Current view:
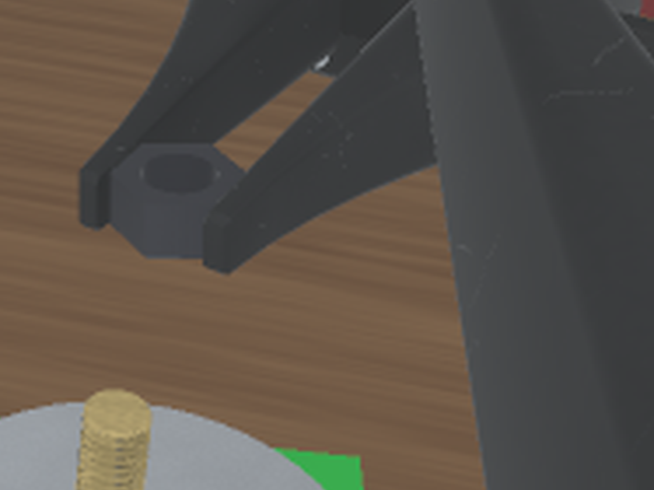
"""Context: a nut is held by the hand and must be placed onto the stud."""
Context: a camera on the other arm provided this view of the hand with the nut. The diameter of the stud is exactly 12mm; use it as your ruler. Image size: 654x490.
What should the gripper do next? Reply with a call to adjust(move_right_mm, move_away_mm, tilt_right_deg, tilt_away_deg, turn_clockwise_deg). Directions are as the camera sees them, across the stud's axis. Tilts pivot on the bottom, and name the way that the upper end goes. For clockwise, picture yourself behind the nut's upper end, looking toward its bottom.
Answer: adjust(-6.4, -7.1, 5, -3, 0)
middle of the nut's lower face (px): (178, 226)
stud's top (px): (118, 411)
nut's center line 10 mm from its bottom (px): (179, 174)
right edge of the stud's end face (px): (151, 416)
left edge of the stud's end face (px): (84, 406)
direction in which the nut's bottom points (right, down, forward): [0.04, 0.92, 0.40]
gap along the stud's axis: 3.42 cm
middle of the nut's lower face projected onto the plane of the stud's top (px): (158, 389)
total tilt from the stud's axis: 6°
